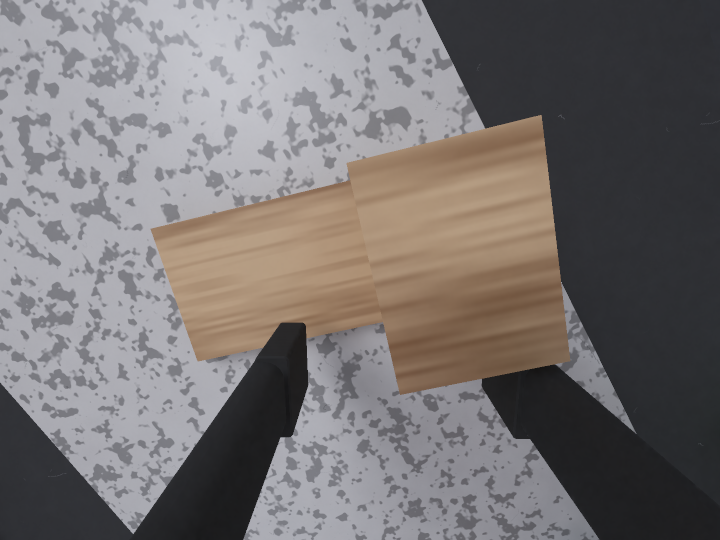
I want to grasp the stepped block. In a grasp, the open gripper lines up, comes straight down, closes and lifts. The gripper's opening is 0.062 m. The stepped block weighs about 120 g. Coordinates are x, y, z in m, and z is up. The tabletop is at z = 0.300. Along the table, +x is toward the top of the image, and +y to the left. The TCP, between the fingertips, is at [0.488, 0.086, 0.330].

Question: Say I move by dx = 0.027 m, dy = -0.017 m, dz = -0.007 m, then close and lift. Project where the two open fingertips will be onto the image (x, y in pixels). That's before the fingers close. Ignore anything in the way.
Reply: [354, 278] and [529, 277]

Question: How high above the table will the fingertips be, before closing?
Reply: 0.023 m

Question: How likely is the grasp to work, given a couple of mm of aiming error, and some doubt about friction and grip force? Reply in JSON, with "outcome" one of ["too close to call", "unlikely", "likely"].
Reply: {"outcome": "likely"}

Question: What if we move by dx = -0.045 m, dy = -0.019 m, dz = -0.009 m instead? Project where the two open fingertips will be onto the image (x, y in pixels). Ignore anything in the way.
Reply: [360, 447] and [514, 449]

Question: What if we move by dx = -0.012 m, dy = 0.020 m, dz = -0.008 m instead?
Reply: [259, 374] and [421, 374]

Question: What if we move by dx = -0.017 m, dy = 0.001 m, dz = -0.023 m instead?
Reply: [316, 366] and [460, 367]

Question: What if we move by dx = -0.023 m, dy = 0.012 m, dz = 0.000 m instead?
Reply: [277, 413] and [446, 414]
